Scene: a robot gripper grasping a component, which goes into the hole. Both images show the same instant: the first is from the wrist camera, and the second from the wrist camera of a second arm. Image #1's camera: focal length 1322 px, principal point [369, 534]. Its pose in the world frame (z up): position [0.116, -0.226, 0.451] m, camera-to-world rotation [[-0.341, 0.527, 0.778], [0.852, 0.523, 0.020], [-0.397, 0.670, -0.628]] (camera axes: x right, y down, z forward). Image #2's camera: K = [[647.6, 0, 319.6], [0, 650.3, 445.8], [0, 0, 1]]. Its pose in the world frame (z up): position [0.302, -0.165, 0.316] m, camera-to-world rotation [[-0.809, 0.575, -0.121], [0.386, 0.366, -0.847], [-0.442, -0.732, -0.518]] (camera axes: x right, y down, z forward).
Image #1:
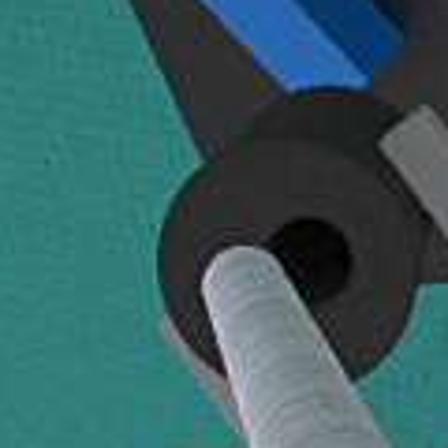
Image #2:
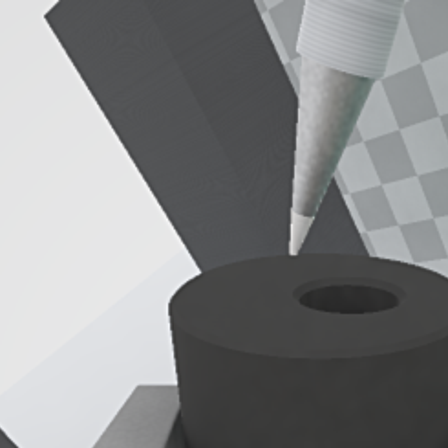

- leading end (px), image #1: [229, 252]
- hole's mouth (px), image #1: [308, 262]
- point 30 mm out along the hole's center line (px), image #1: [280, 313]
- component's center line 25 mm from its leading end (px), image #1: [243, 283]
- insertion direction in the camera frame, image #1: [0.10, -0.44, 0.89]
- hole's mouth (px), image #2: [349, 293]
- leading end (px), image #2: [293, 253]
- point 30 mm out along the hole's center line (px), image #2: [354, 65]
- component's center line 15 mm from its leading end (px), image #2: [316, 159]
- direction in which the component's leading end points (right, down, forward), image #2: [-0.26, 0.75, 0.60]
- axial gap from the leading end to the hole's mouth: 3.4 mm
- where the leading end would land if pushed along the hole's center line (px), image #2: [293, 274]
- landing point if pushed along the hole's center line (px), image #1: [233, 248]

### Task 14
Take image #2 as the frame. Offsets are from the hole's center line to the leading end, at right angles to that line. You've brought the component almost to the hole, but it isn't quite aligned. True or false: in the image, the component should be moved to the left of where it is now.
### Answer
False

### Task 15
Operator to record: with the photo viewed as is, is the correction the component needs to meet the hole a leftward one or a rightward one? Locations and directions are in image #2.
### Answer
Rightward

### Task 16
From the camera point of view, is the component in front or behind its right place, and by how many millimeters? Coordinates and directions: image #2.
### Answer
Behind, 9.9 mm

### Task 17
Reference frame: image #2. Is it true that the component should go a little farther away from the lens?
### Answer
No

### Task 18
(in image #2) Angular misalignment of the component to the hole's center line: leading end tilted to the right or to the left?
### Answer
left

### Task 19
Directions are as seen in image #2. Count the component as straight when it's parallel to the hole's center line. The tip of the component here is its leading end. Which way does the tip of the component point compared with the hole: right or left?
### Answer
Left

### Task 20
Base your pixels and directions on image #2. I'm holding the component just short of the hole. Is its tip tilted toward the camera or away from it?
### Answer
Away from the camera.

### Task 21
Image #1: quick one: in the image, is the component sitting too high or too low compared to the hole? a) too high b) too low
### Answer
a

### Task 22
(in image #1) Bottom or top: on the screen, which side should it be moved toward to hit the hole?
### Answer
bottom
